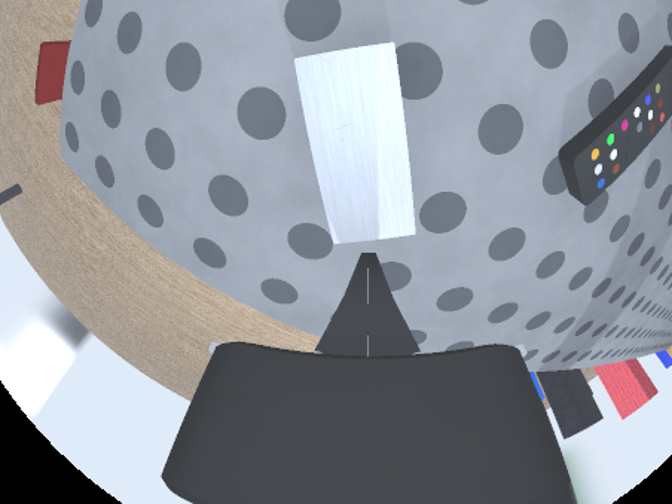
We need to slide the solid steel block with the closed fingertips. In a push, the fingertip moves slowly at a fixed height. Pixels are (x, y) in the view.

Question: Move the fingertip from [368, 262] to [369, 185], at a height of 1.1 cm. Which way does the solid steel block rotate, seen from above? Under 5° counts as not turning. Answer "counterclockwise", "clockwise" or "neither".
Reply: neither
